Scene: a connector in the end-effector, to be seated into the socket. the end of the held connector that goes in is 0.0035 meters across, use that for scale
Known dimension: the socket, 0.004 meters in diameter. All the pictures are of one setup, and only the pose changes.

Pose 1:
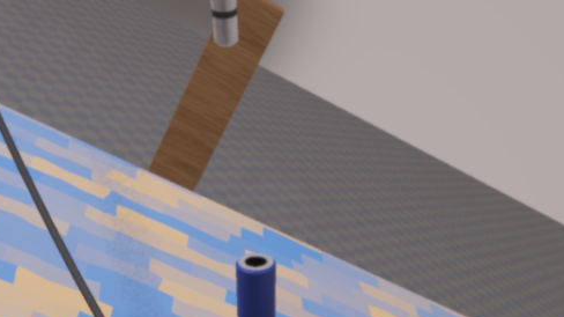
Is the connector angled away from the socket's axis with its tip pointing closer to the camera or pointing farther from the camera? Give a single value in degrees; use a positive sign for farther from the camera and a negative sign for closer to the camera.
+11

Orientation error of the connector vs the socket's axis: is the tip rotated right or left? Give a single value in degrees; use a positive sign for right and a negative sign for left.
+2

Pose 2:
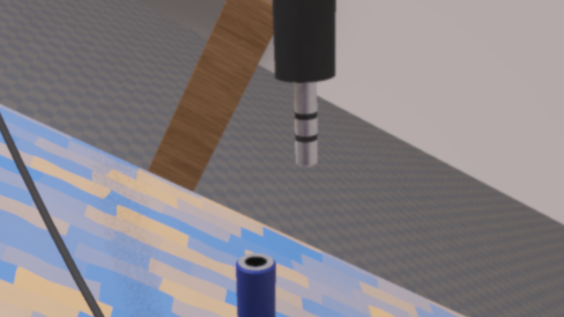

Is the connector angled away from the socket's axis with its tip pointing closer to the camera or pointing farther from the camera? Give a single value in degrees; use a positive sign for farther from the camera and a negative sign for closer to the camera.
-2

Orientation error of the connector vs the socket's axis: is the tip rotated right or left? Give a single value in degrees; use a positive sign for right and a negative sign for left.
+2

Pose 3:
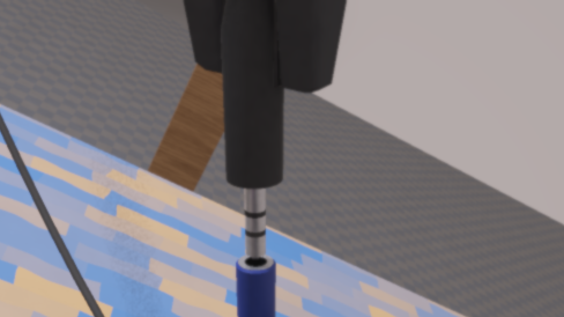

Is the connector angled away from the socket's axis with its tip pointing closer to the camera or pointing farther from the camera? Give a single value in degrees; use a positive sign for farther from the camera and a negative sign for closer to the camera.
0

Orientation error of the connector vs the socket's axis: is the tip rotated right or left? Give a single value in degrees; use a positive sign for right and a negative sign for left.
0
